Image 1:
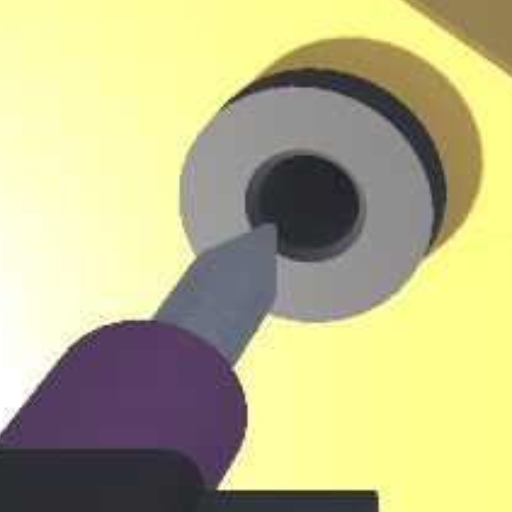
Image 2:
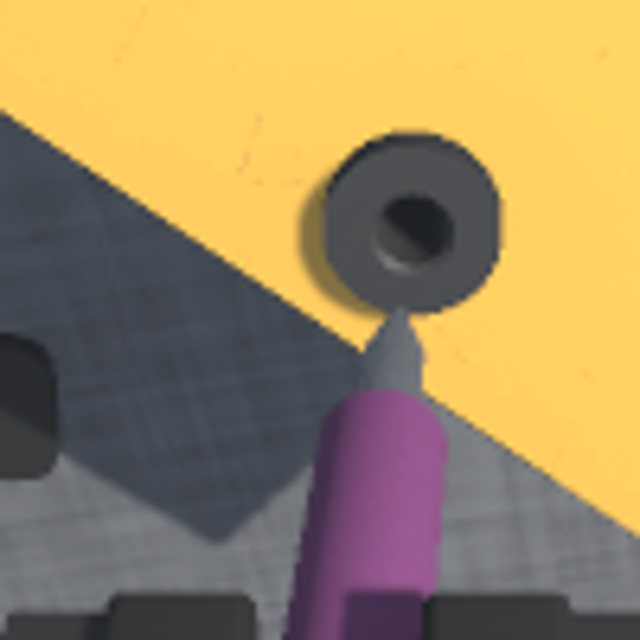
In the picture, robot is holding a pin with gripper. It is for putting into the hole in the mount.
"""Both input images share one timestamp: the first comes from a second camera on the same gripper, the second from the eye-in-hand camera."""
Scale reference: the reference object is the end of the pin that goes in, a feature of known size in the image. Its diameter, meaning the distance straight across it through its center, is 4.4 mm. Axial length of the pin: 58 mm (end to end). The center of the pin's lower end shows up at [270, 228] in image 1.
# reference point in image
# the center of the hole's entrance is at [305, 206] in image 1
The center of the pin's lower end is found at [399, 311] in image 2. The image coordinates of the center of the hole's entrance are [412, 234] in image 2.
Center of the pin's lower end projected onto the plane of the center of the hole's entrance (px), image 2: [402, 261]
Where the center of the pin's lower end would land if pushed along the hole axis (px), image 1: [317, 169]

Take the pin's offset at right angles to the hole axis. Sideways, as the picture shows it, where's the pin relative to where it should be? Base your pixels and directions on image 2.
Too far left

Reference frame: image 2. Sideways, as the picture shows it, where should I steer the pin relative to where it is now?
Further right
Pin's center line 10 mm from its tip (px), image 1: [209, 319]
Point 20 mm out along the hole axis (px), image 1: [171, 381]
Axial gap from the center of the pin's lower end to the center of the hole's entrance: 7.9 mm

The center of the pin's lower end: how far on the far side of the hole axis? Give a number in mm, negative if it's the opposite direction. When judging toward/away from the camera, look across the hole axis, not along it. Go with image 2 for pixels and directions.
2.2
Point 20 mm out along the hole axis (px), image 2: [406, 369]

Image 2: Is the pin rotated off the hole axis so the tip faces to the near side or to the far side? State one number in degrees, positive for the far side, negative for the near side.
0

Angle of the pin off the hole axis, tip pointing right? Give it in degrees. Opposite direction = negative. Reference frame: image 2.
2

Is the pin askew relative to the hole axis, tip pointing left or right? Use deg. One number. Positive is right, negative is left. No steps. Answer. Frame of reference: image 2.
2
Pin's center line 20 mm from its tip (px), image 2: [381, 457]

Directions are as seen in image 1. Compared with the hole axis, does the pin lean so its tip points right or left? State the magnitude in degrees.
Left, 2°

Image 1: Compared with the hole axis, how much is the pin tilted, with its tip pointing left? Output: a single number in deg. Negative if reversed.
2

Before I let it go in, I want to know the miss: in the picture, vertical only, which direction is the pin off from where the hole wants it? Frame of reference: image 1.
Up
